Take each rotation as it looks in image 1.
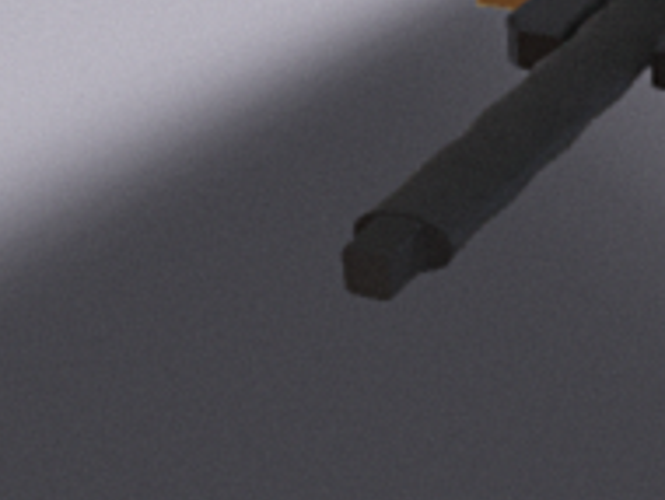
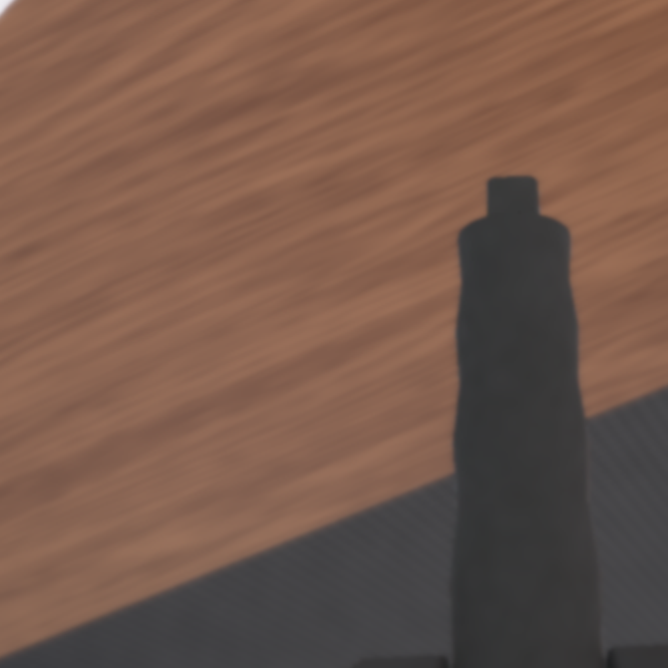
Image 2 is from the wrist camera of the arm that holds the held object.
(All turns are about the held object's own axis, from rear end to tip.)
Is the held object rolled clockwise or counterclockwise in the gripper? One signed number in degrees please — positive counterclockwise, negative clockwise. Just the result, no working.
0
